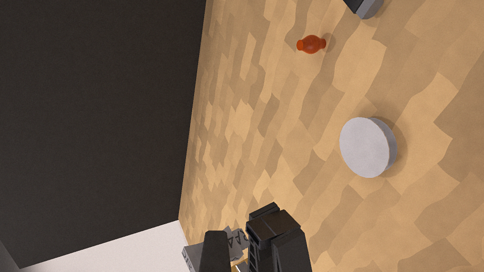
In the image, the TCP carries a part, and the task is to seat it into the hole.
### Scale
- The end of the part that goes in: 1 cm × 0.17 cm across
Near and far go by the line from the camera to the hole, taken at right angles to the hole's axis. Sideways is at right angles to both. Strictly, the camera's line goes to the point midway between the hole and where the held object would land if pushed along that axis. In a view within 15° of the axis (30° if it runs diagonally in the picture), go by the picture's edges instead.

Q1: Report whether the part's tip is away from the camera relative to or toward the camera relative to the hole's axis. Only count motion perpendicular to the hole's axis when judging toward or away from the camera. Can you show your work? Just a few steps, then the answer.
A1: Tip at (245, 236), hole at (252, 235)
Gap along the axis ≈ 1.9 mm
Pushed straight in, it lands at (248, 235)
Its miss has a component of 3.4 px away from the camera
Scale that way ≈ 0.83 px/mm
Offset = 3.4 / 0.83 = 4.1 mm
Final answer: away
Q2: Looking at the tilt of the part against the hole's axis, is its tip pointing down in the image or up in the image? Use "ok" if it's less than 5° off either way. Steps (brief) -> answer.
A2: Tip at (245, 236)
30 mm back along its center line: (189, 265)
If it were straight, that would be at (187, 257)
The difference has a component of 8.4 px down in the image
At about 2.35 px/mm, that's 8.4 / 2.35 = 3.6 mm
Its tail end leans asin(3.6 / 30) = 7° that way, so its tip points up in the image
Final answer: up
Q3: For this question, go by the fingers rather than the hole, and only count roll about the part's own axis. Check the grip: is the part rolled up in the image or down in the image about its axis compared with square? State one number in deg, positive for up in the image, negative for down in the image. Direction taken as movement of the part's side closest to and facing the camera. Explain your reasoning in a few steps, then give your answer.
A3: Across its tip, its midline runs from (241, 228) to (249, 244)
Square in the fingers, that would run from (240, 231) to (250, 241)
So it's rolled about 29° down in the image
Final answer: -29
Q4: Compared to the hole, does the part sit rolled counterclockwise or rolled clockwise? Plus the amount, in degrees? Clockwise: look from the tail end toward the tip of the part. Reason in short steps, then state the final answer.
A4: Across its tip, its midline runs from (241, 228) to (249, 244)
Matched to the hole, that would run from (240, 231) to (250, 241)
So it's rolled about 29° clockwise
Final answer: clockwise, 29°
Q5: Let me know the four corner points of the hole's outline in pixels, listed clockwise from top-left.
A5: (246, 225), (259, 241), (258, 246), (246, 230)
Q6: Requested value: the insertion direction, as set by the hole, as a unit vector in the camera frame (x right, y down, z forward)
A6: [0.88, -0.17, 0.45]
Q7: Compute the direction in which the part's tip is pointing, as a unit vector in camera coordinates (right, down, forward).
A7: [0.83, -0.27, 0.48]
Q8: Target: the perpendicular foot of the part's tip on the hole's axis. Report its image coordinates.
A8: (249, 237)
